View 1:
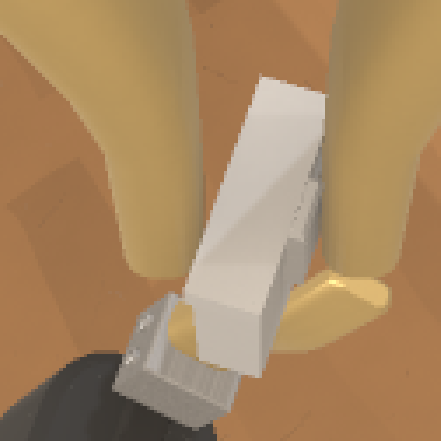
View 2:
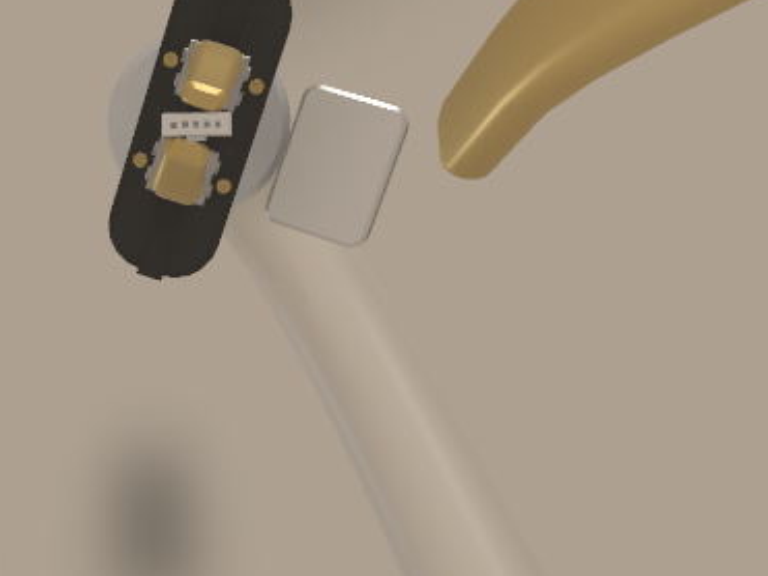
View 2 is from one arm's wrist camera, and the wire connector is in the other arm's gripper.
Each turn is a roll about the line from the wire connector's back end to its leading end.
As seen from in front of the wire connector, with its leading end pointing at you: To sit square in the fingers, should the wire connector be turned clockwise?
Yes
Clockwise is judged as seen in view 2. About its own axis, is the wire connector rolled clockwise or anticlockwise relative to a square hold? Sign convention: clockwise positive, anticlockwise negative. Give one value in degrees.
-18
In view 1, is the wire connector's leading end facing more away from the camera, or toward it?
Away
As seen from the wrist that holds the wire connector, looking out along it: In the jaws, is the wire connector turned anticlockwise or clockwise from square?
Clockwise
